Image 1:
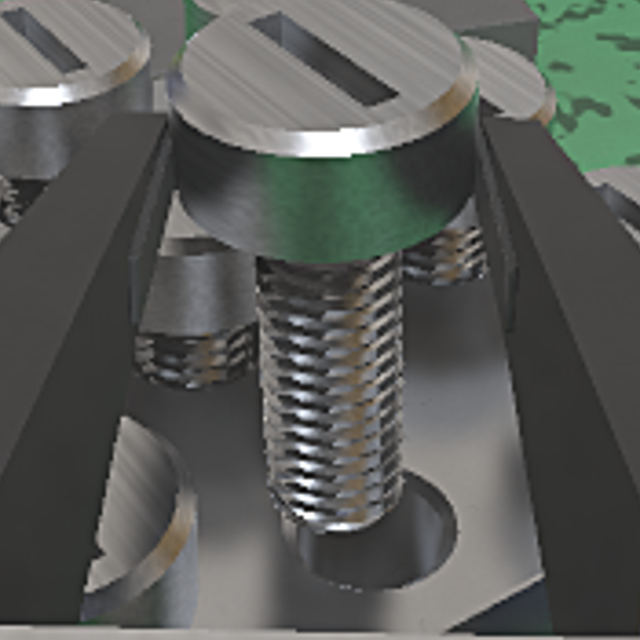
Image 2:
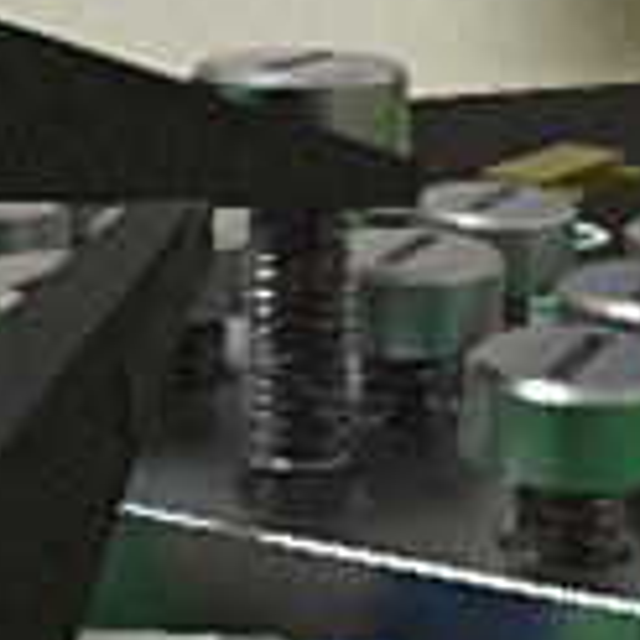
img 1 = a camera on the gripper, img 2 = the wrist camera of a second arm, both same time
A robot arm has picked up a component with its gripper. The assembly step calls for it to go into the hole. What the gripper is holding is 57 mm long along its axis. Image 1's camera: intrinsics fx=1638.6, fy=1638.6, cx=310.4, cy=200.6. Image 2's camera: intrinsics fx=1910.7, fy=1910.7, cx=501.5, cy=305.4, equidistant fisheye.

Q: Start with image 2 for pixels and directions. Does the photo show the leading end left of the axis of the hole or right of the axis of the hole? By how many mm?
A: 0 mm

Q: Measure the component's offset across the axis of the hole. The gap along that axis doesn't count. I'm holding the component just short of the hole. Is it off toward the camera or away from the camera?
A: It's off away from the camera.

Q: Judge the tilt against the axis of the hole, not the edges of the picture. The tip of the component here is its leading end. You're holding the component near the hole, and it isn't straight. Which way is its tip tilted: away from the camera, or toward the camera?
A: toward
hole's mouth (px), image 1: [370, 524]
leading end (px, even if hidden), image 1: [335, 487]
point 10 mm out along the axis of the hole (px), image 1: [373, 461]
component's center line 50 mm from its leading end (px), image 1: [323, 121]
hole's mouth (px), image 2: [298, 490]
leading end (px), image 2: [298, 454]
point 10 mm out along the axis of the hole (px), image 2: [300, 425]
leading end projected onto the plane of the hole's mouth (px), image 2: [297, 478]
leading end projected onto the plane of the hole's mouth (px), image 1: [334, 509]
